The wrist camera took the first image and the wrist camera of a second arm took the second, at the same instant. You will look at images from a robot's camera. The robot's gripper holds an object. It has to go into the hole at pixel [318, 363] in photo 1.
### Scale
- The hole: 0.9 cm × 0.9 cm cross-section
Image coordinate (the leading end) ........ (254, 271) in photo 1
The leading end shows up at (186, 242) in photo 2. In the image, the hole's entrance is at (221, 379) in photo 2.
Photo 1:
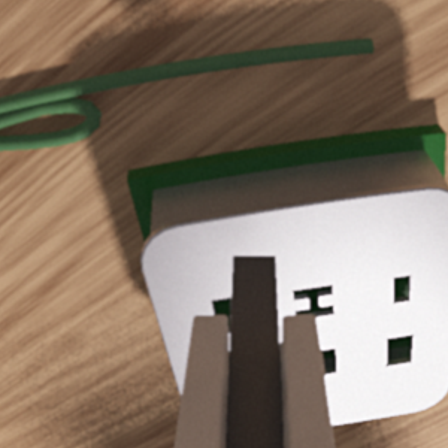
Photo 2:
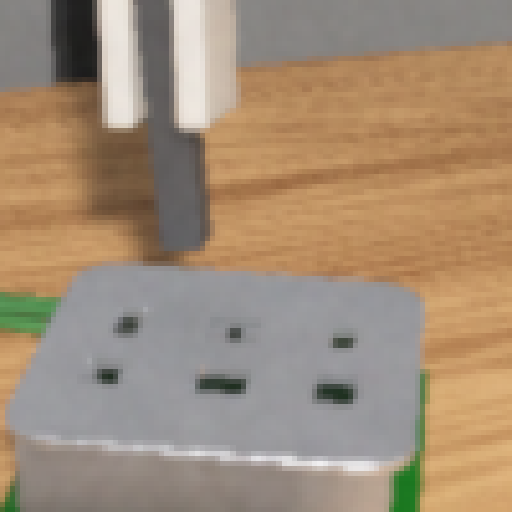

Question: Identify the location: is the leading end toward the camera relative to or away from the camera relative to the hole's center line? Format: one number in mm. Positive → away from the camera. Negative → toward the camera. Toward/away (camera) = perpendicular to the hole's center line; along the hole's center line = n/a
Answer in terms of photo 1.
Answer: -37

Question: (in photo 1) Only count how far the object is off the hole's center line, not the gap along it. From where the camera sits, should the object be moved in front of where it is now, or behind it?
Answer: behind

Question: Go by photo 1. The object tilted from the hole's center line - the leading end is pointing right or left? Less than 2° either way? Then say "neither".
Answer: Right

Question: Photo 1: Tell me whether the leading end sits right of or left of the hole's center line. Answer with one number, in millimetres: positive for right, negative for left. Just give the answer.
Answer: -10

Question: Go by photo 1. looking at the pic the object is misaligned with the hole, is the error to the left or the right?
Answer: to the left
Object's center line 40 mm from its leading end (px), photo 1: (254, 440)
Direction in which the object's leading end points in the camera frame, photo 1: [0.05, -0.72, 0.70]
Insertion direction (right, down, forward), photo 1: [-0.04, -0.70, 0.72]
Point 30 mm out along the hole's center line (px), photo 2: (223, 221)
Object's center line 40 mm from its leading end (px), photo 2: (166, 43)
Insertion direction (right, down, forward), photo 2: [0.01, 0.91, 0.42]
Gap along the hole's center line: 9 mm
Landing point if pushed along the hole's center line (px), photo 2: (186, 283)
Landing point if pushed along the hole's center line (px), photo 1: (250, 245)
